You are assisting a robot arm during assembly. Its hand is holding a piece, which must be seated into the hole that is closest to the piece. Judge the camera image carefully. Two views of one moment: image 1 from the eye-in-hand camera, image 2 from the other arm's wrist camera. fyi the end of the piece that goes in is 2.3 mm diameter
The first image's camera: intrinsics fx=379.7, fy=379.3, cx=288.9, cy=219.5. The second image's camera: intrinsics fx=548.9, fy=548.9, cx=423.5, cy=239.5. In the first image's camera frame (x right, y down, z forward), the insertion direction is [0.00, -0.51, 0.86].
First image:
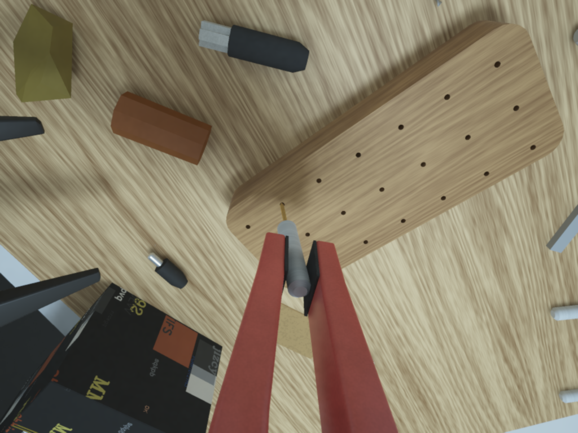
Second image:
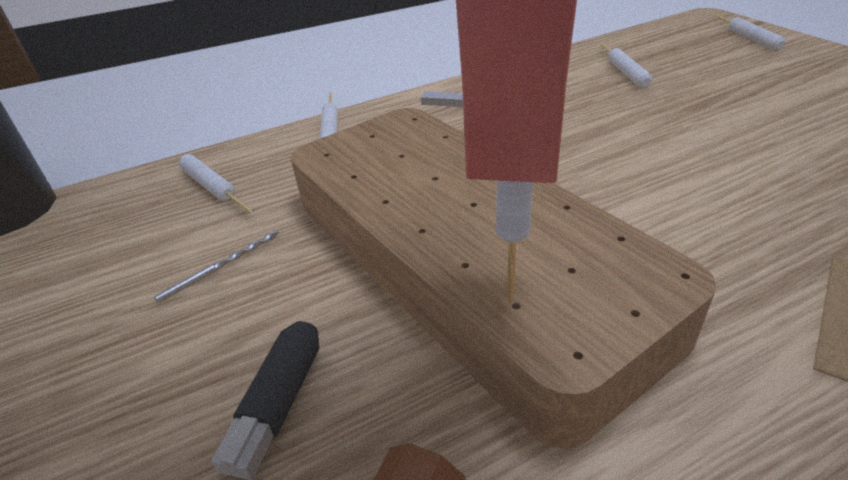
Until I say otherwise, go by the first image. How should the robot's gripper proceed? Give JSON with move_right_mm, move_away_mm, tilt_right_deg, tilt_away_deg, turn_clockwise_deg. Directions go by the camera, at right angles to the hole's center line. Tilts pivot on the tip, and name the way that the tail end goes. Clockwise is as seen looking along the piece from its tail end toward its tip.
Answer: {"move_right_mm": 0.5, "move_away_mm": 2.1, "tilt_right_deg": -7, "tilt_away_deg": -1, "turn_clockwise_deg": 0}
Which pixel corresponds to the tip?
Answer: (281, 202)
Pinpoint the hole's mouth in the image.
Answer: (282, 204)
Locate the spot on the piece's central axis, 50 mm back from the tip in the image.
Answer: (292, 255)
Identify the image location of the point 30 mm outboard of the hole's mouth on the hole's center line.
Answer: (281, 232)
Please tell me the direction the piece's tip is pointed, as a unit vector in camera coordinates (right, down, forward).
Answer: [-0.12, -0.53, 0.84]
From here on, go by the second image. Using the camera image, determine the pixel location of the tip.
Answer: (509, 303)
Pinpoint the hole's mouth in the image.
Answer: (516, 306)
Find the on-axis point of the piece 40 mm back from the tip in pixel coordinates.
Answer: (514, 191)
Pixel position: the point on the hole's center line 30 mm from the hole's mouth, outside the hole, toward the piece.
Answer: (519, 233)
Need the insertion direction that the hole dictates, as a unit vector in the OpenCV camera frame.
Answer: [0.07, 0.77, 0.63]
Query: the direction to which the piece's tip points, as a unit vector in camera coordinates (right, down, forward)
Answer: [0.05, 0.85, 0.53]
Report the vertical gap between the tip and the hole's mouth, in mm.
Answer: 1.9 mm
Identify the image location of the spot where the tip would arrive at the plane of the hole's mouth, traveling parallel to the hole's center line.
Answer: (509, 307)
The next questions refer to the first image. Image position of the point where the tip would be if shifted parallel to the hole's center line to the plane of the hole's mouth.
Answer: (281, 201)
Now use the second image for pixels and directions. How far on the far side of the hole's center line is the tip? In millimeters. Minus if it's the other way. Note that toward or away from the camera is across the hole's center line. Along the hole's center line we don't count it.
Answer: -0.7
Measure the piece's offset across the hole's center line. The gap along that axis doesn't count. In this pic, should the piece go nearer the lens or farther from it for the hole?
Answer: Farther
